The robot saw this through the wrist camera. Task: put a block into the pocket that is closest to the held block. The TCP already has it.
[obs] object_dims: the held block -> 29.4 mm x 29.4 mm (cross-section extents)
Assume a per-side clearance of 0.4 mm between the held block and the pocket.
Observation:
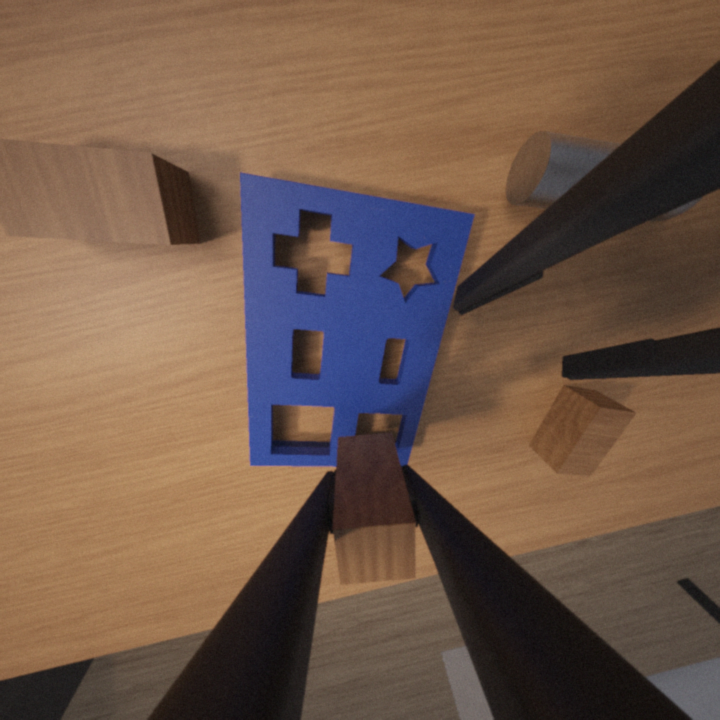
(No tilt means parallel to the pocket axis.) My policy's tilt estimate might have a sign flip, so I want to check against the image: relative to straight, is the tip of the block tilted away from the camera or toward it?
The tip is tilted away from the camera.
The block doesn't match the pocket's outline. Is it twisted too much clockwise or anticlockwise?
anticlockwise
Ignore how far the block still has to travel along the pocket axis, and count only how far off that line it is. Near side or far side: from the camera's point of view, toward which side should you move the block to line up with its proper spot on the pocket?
Far side
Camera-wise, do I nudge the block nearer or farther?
farther
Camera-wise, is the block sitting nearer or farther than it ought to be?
nearer
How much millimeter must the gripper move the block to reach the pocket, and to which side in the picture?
10 mm to the right
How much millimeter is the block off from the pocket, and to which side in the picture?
10 mm to the left
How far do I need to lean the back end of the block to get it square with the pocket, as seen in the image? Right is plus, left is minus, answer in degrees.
3.6°
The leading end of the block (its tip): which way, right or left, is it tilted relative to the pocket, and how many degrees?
Right, 3.6°
